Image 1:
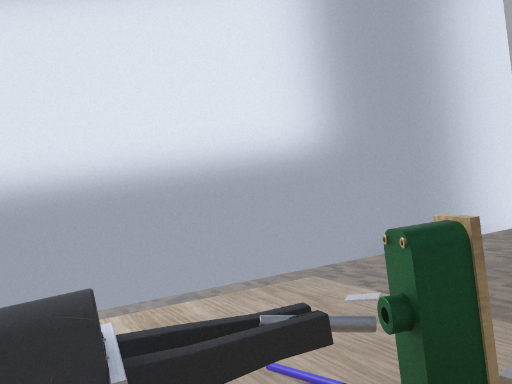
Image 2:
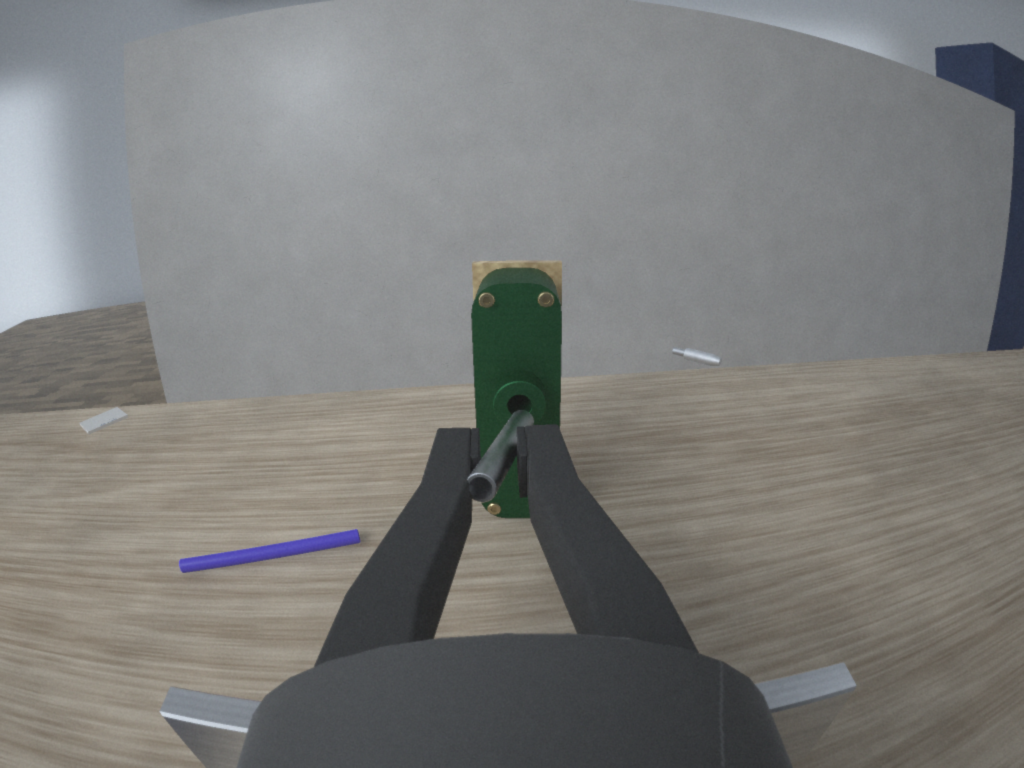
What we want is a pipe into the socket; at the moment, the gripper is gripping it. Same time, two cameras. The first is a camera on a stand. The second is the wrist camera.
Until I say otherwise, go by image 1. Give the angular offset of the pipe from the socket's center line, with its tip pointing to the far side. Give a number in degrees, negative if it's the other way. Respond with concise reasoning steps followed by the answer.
If it were straight, the pipe would be seen about 69° from end-on
It's seen about 77° from end-on
Its back end leans 77 - 69 = 8° to the far side, so its tip points to the near side
Answer: -8

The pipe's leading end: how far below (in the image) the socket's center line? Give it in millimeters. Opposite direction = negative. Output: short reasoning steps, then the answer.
Tip at (374, 324), socket at (384, 315)
Gap along the axis ≈ 5.9 mm
Pushed straight in, it lands at (386, 321)
Its miss has a component of 6.3 px toward the bottom of the picture
Scale that way ≈ 2.17 px/mm
Offset = 6.3 / 2.17 = 2.9 mm
Answer: 2.9

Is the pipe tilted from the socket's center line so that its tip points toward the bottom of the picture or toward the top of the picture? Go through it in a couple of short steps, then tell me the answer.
Tip at (374, 324)
50 mm back along its center line: (268, 323)
If it were straight, that would be at (272, 344)
The difference has a component of 21.2 px toward the top of the picture
At about 2.22 px/mm, that's 21.2 / 2.22 = 9.5 mm
Its back end leans asin(9.5 / 50) = 11° that way, so its tip points toward the bottom of the picture
Answer: down
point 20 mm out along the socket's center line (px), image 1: (345, 323)
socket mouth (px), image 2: (519, 406)
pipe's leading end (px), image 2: (522, 421)
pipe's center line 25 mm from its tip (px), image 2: (506, 446)
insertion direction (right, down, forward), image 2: [0.02, -0.38, 0.93]
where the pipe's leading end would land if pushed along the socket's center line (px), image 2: (522, 413)
